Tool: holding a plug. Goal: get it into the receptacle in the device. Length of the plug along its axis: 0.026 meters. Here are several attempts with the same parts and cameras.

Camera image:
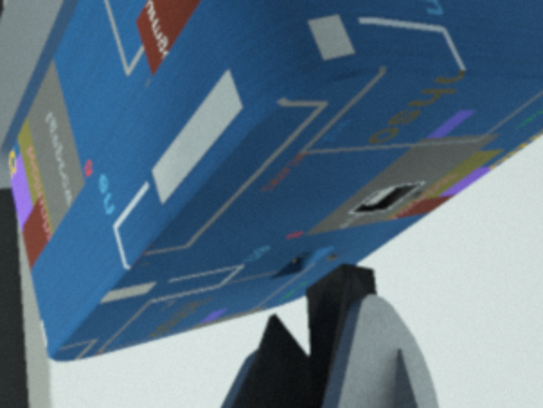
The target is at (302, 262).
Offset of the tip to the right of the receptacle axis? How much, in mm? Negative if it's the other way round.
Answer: 4.8
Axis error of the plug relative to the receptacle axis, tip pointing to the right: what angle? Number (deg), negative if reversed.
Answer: 14
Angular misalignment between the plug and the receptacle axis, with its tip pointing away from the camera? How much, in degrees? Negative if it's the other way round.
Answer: 13
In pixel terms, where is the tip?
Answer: (339, 278)

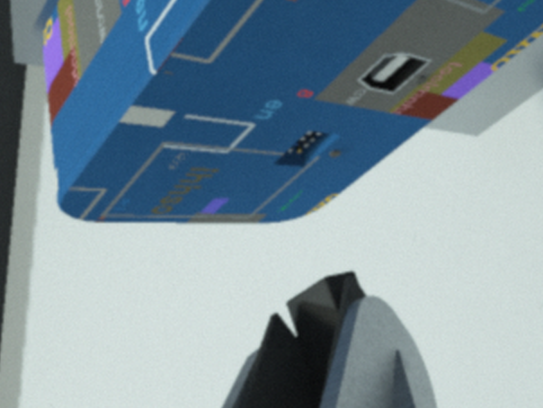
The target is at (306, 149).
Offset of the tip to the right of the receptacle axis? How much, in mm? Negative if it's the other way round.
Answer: -3.7
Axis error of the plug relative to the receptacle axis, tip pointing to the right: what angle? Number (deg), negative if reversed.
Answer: -5
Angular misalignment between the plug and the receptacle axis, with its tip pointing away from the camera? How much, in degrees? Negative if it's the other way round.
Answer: -5
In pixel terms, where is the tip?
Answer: (319, 285)

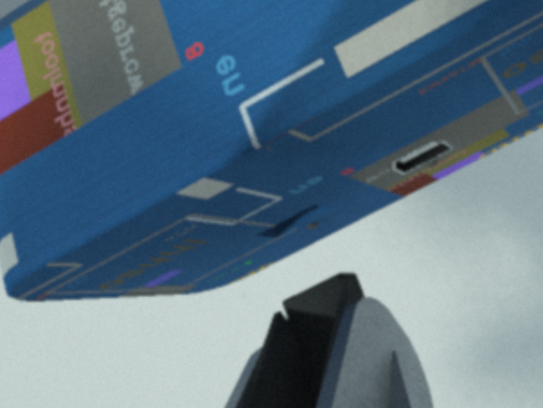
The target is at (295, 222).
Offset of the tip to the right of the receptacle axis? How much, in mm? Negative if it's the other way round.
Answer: 0.1
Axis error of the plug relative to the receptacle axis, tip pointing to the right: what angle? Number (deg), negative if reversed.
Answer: 0
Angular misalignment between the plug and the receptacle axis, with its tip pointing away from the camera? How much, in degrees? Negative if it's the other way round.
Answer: 0
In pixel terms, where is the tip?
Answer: (319, 286)

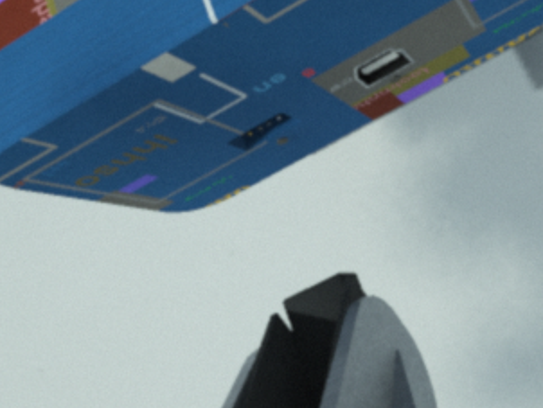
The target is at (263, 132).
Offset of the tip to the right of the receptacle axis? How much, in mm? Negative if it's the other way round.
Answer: 0.0
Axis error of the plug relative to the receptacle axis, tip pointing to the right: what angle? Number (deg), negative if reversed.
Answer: 0
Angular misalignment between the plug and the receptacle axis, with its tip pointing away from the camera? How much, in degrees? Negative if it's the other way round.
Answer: 0
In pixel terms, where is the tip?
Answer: (319, 286)

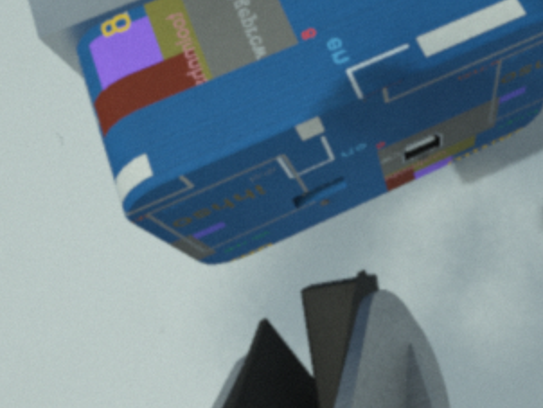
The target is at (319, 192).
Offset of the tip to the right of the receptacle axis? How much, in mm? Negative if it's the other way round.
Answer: -2.8
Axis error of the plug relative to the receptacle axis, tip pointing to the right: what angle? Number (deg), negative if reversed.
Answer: 14
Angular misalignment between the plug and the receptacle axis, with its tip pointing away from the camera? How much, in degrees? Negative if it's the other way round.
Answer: -17
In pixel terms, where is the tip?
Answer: (339, 281)

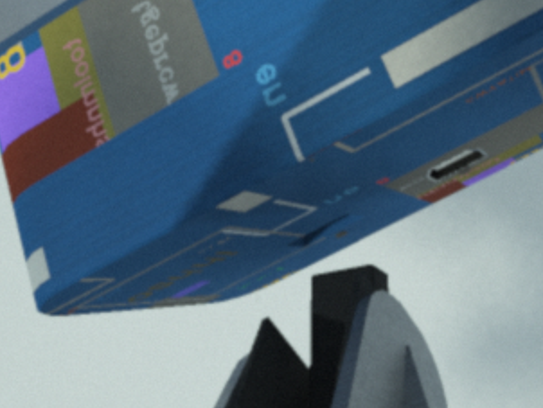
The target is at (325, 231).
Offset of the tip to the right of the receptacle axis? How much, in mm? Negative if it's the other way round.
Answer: 1.2
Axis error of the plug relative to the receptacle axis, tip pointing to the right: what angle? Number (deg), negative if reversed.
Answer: 20
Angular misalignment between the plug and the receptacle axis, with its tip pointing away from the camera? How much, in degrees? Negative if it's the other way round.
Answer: 9
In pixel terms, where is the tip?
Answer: (349, 274)

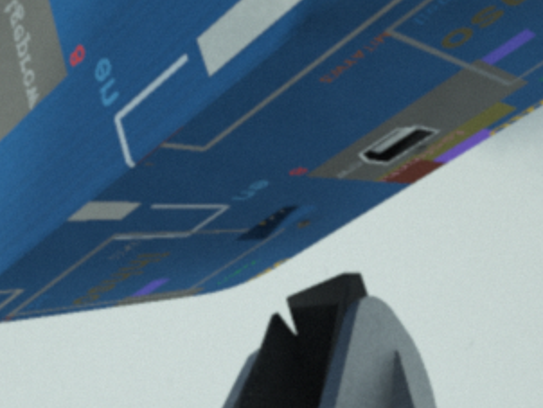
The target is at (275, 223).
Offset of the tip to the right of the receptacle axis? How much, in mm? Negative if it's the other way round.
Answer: 3.7
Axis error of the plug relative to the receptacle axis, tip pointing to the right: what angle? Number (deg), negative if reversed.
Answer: 2
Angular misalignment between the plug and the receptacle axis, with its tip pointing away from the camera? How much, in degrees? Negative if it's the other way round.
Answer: -2
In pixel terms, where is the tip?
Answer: (323, 284)

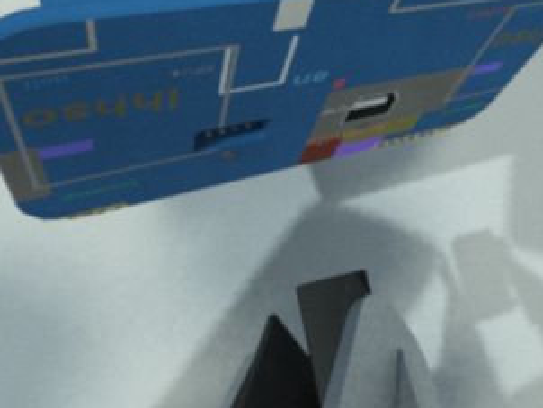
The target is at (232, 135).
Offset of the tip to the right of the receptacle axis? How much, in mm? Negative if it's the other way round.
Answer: 6.7
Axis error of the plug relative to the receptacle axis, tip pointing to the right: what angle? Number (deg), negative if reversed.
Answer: 8
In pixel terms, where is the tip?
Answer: (331, 280)
